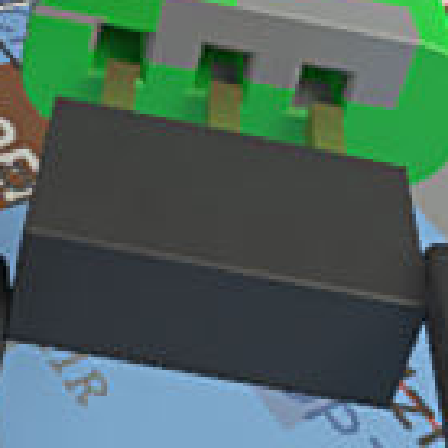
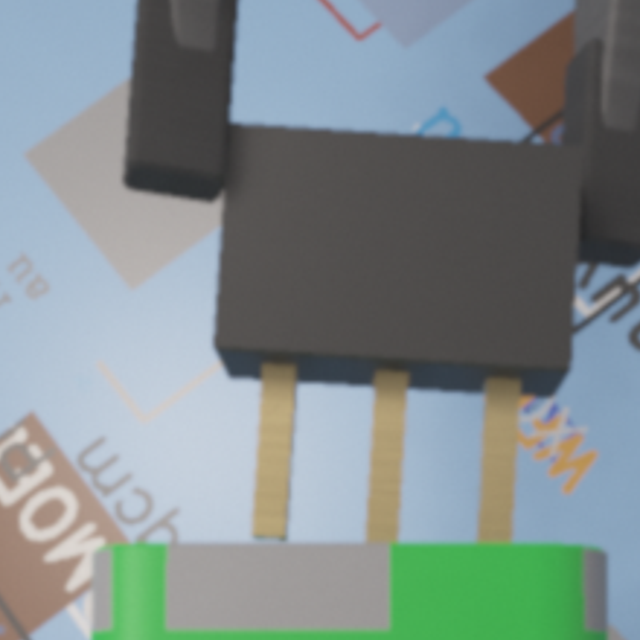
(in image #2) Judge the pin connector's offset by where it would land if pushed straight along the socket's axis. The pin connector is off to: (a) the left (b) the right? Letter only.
a
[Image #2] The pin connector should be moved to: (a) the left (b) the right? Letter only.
b
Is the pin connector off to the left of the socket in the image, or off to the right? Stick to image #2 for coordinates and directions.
It's off to the left.
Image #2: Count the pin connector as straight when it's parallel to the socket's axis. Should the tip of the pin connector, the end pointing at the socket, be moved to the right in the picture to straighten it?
Yes
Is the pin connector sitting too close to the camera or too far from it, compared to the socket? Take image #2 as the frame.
Too far
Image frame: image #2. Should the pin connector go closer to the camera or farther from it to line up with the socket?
Closer
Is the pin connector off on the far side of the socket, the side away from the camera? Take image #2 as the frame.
Yes
